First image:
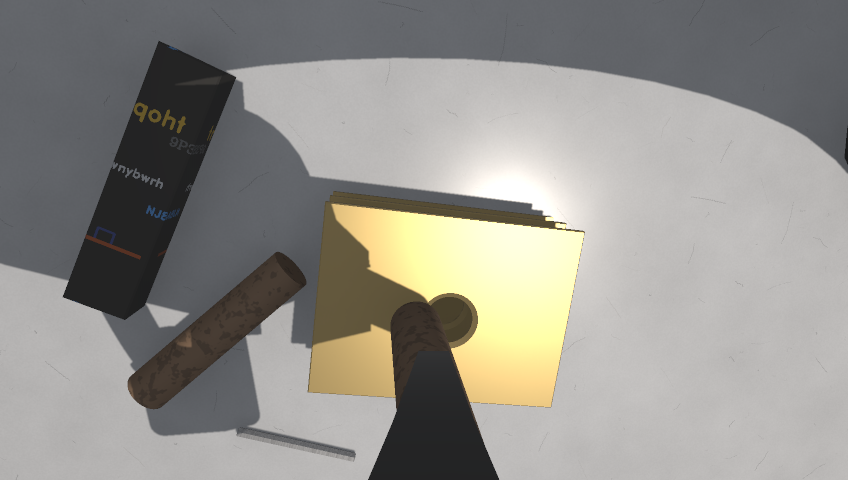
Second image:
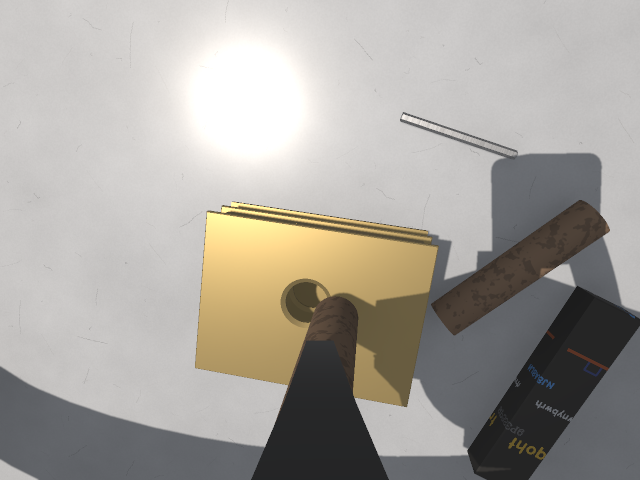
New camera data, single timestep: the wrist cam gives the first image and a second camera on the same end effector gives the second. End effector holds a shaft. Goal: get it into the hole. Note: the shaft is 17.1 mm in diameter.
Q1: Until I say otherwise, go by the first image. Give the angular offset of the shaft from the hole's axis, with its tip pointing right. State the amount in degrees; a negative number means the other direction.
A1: 0

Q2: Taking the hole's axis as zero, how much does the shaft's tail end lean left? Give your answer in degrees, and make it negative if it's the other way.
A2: 0

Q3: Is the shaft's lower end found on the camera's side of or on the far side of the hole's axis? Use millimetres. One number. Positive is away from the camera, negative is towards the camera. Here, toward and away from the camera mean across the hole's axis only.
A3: -5.5

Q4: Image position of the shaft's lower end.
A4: (415, 325)

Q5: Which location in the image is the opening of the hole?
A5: (449, 321)

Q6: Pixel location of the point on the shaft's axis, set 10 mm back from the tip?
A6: (418, 337)

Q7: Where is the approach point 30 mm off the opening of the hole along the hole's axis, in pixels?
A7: (463, 357)

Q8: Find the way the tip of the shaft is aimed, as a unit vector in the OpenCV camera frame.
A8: [-0.11, -0.20, 0.97]

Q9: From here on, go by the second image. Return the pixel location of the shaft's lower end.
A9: (335, 317)

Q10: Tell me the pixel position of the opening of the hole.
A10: (306, 303)

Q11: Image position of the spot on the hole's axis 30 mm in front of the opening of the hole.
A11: (293, 334)

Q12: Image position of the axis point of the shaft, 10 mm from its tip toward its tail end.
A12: (333, 328)

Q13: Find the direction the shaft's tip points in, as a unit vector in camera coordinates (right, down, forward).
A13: [0.11, -0.20, 0.97]

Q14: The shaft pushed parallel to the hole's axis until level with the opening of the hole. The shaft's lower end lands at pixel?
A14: (337, 309)

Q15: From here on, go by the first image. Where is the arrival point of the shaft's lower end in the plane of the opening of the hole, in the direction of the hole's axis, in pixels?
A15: (413, 316)
